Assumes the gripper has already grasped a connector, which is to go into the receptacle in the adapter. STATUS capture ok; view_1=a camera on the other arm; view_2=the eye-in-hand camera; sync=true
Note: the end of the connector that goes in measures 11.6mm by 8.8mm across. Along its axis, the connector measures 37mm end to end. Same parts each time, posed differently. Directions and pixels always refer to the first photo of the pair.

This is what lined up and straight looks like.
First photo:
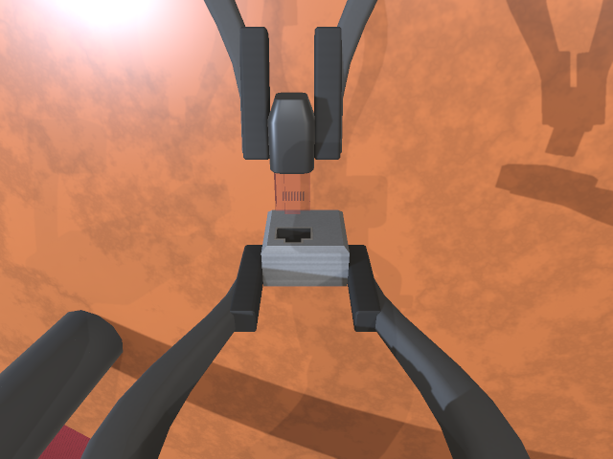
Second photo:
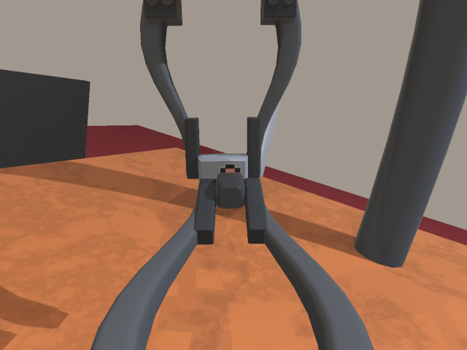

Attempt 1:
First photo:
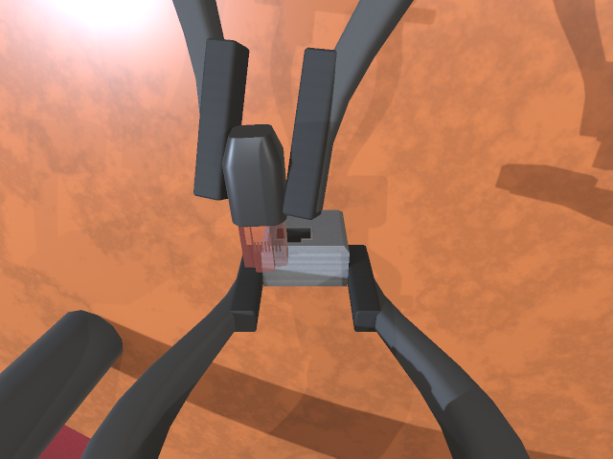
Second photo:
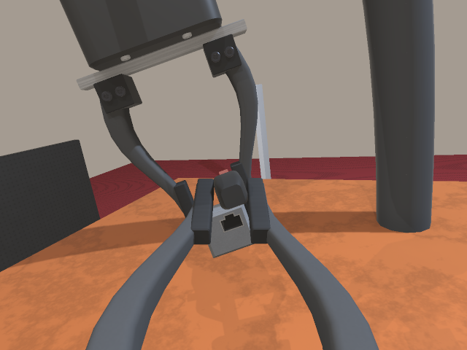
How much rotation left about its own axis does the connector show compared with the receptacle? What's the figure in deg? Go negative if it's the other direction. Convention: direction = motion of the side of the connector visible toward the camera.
0
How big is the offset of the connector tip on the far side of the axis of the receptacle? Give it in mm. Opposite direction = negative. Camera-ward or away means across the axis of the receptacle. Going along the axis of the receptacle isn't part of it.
-29.1
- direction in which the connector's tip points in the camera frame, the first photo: [0.05, 0.85, 0.53]

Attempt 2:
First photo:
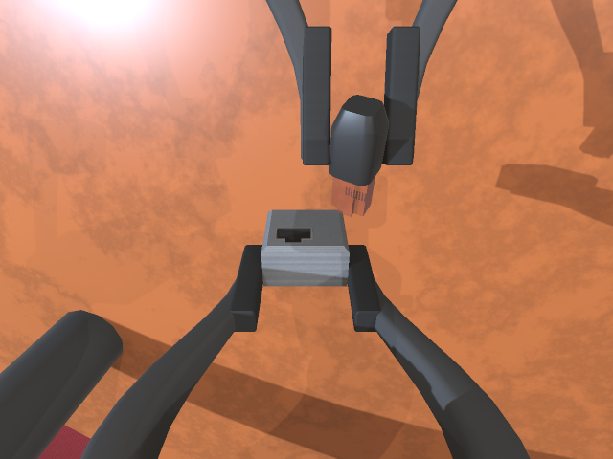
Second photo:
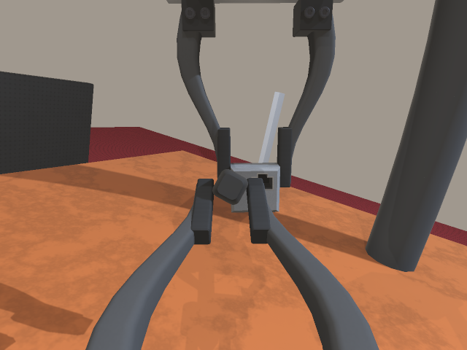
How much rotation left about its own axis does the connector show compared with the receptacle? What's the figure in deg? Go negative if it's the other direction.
29
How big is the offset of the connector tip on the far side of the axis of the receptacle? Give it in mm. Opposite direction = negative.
-0.7
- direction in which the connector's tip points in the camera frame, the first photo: [0.00, 0.69, 0.73]
